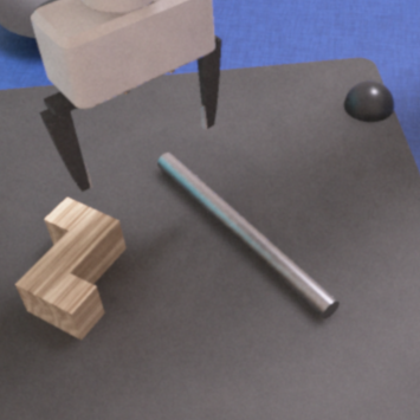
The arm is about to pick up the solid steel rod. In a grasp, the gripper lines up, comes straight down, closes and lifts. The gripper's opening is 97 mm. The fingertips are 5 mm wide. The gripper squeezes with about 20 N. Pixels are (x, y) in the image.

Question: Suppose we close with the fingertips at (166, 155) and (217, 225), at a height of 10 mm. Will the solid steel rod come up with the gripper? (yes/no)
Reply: no
